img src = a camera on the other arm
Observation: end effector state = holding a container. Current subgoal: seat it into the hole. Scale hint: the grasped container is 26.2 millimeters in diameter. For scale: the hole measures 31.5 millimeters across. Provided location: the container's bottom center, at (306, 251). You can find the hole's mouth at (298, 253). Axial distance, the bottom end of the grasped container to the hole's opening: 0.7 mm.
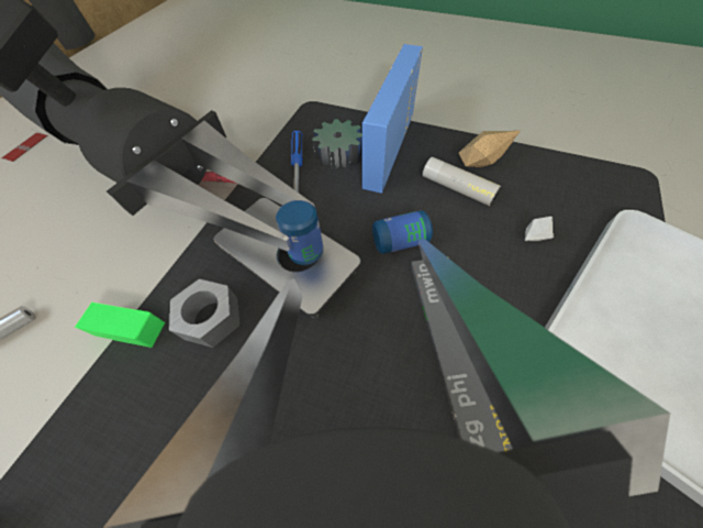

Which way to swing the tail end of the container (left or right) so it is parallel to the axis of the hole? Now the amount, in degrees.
0 deg

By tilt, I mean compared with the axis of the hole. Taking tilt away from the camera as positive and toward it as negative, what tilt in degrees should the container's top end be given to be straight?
-3°

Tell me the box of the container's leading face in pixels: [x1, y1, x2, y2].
[292, 239, 321, 263]

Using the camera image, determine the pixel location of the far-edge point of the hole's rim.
(293, 237)

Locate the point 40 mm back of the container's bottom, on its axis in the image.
(296, 214)

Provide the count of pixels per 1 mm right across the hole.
1.4

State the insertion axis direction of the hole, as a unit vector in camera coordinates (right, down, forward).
[0.03, 0.52, 0.85]

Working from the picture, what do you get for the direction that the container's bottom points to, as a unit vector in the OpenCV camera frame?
[0.05, 0.56, 0.83]

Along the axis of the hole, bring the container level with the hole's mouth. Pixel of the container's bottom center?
(306, 252)
